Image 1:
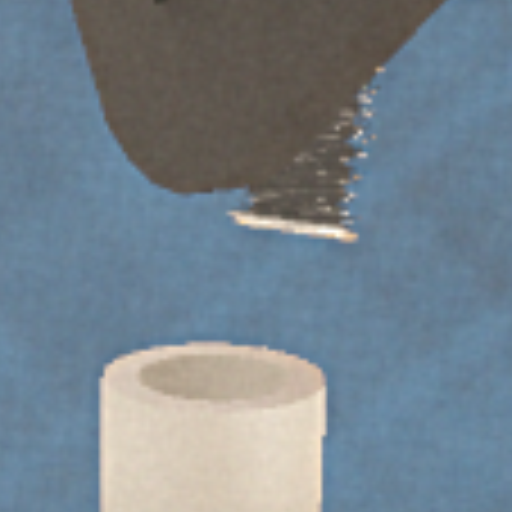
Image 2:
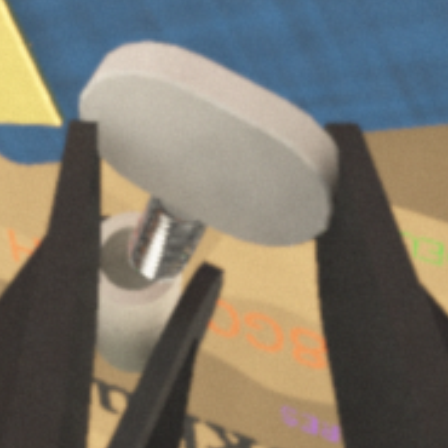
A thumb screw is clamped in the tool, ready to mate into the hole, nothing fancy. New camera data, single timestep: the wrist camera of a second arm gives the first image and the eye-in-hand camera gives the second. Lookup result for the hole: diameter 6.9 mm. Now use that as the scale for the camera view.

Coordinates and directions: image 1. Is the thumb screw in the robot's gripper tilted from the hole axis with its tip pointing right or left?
Left
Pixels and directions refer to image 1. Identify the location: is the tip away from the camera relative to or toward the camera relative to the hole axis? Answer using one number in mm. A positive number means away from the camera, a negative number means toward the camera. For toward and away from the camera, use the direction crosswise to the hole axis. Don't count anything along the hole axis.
-1
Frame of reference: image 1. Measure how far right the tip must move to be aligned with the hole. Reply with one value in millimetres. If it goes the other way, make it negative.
-3
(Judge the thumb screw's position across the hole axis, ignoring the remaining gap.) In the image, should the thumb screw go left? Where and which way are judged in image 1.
Yes
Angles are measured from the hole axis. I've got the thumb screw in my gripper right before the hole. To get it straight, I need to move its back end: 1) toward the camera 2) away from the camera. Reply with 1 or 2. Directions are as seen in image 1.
1
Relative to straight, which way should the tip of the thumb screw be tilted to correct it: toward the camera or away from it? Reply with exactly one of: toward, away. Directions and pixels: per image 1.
away
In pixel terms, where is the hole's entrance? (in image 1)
(213, 376)
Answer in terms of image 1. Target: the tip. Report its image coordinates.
(291, 230)
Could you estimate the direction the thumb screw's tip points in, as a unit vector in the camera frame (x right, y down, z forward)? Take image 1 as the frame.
[-0.15, 0.99, 0.08]
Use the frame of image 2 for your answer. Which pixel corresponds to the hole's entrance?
(133, 258)
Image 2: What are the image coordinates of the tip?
(157, 255)
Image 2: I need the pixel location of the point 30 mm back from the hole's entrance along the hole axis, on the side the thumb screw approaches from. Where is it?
(129, 128)
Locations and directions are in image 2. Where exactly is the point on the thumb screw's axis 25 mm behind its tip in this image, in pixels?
(227, 111)
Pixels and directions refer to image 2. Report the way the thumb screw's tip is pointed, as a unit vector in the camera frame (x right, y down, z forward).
[-0.22, 0.63, 0.75]
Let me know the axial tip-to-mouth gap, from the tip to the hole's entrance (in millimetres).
7 mm
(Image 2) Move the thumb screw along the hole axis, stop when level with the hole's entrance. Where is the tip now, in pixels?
(156, 280)
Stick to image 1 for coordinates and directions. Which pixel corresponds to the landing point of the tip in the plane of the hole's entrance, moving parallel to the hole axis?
(287, 384)
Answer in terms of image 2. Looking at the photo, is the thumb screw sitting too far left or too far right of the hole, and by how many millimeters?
Too far right, 2 mm
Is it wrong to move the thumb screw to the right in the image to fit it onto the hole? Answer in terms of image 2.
Yes
